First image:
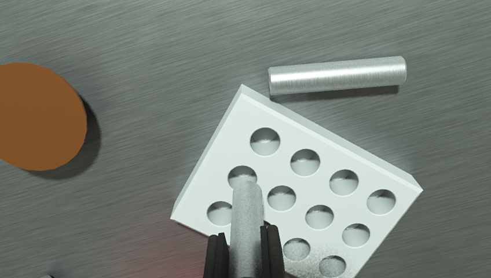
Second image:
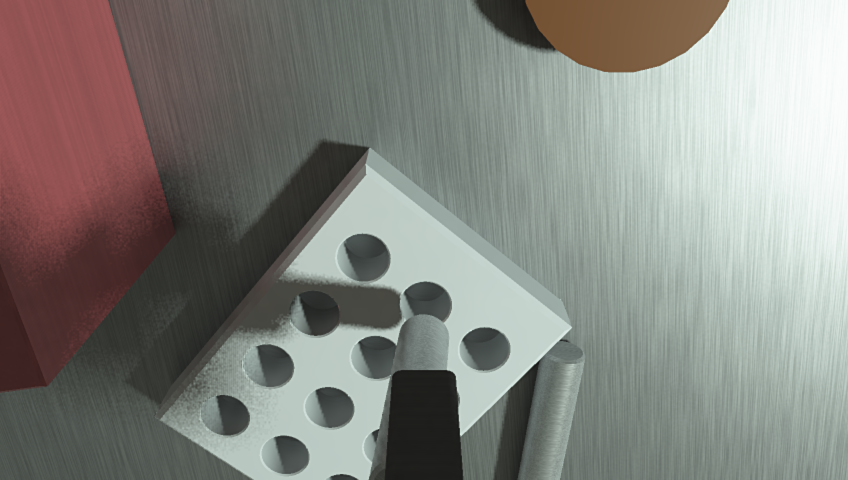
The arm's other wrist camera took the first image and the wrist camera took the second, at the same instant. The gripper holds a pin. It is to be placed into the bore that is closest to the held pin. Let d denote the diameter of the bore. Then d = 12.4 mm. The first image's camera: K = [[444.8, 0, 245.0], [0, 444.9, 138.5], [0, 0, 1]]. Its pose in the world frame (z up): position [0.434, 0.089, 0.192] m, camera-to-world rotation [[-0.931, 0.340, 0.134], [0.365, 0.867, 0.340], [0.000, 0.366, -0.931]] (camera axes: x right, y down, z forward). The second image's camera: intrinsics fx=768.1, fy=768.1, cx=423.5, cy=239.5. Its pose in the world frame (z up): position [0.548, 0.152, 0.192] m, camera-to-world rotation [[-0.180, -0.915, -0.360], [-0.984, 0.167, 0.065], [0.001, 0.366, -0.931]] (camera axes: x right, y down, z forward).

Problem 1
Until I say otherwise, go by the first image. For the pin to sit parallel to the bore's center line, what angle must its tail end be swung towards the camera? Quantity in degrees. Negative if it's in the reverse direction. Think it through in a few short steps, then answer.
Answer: Leading end at (247, 192)
30 mm back along its center line: (247, 240)
If it were straight, that would be at (247, 234)
The difference has a component of 5.2 px away from the camera
At about 2.54 px/mm, that's 5.2 / 2.54 = 2.0 mm
Its tail end leans asin(2.0 / 30) = 4° that way, so its leading end points towards the camera
Answer: 4

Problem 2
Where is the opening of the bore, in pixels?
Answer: (242, 179)

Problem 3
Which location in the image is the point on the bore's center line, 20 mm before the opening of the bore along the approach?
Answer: (242, 203)

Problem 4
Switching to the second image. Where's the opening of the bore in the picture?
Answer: (425, 305)

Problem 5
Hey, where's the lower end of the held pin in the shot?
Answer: (424, 335)

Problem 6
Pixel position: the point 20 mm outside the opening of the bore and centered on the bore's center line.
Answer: (425, 346)

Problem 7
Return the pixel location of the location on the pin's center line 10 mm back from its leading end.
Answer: (421, 356)

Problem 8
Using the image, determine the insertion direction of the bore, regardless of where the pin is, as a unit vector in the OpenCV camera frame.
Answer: [0.00, -0.37, 0.93]

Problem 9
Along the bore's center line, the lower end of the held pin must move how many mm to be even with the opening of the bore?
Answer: 11.4 mm

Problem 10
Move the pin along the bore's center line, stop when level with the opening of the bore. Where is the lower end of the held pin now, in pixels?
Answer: (424, 313)

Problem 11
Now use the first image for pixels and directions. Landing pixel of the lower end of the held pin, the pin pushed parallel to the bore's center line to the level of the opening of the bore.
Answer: (247, 179)

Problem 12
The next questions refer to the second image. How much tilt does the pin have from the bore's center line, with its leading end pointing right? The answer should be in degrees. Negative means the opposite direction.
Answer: 4
